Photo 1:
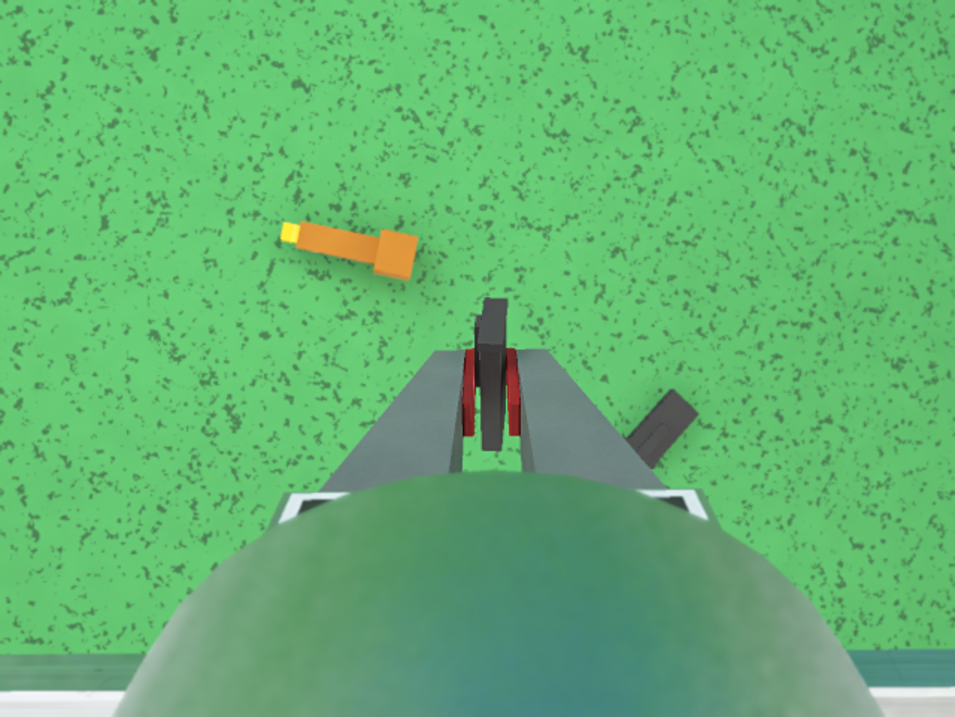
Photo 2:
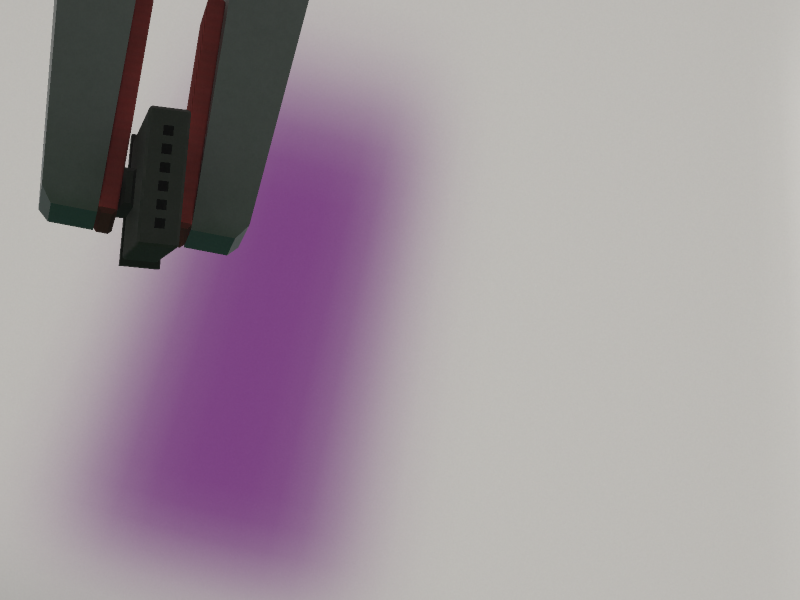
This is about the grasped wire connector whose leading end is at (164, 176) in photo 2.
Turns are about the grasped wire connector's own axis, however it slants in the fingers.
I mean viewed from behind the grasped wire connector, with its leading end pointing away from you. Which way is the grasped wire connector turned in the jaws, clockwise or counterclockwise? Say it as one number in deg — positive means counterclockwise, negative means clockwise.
-5

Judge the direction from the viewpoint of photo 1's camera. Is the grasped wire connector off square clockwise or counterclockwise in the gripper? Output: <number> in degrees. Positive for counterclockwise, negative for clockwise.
-5
